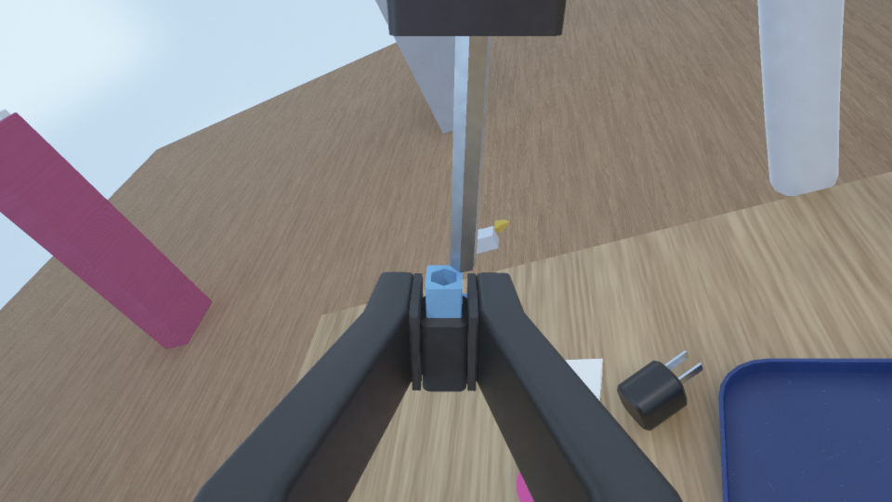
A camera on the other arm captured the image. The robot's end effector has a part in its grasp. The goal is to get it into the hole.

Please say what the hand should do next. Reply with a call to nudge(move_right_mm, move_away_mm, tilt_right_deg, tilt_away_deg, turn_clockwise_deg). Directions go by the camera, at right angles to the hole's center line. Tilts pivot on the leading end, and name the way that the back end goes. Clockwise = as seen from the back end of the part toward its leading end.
nudge(-4.3, 0.0, -1, 10, -15)
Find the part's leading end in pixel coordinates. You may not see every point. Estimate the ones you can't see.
[463, 264]
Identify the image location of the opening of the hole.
[444, 276]
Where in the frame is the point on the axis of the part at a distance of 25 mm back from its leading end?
[467, 172]
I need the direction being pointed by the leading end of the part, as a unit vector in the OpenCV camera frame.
[-0.01, 0.73, 0.68]
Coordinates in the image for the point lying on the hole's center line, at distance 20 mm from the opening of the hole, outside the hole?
[443, 199]
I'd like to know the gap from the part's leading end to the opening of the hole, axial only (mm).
3.5 mm
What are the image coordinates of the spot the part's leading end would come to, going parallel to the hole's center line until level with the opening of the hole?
[462, 277]
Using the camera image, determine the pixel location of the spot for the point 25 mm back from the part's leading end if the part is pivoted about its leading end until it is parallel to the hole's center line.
[464, 162]
